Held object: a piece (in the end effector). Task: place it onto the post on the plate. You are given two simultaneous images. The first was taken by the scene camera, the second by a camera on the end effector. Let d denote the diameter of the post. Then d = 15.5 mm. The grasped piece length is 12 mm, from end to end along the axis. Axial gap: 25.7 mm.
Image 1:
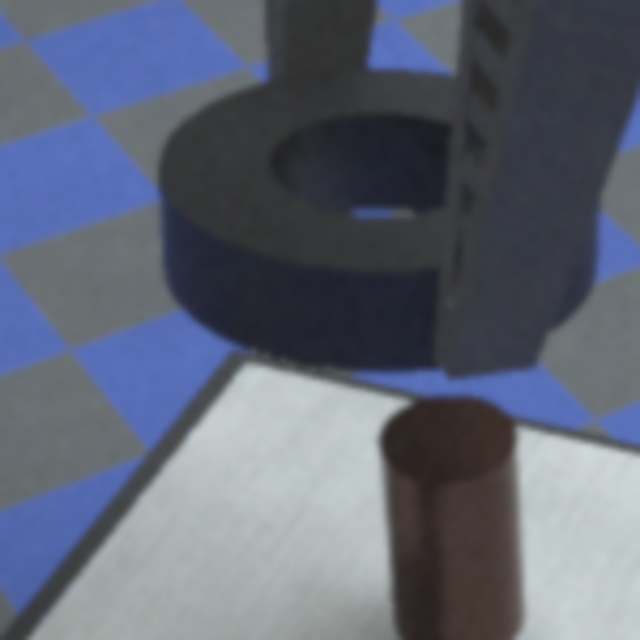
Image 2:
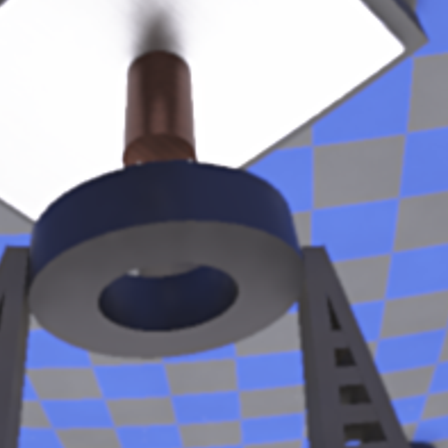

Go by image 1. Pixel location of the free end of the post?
(448, 437)
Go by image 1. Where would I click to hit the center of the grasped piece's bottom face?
(382, 262)
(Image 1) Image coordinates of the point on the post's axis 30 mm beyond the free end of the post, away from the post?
(433, 216)
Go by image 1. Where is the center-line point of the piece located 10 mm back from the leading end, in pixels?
(382, 177)
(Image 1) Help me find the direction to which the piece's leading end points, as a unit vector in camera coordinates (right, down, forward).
[-0.08, 0.86, 0.51]
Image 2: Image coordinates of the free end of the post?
(159, 161)
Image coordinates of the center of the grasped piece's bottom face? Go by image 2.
(162, 241)
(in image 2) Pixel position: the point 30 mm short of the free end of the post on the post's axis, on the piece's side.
(159, 281)
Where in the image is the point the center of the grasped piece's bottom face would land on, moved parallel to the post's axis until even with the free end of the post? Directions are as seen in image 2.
(161, 140)
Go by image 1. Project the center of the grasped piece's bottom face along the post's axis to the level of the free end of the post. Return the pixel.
(398, 450)
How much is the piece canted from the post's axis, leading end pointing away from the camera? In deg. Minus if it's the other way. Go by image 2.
-6
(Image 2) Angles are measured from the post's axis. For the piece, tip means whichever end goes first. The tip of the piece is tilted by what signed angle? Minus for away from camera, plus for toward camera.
+6°
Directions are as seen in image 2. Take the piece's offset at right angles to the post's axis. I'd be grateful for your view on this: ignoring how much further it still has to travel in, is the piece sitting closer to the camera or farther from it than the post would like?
closer
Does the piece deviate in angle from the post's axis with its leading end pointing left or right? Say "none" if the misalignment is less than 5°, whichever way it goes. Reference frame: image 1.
none
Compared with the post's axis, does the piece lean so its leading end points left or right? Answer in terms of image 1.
Left
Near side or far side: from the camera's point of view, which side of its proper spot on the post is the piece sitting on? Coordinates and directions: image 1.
Near side
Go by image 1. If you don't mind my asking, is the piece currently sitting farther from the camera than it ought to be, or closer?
closer
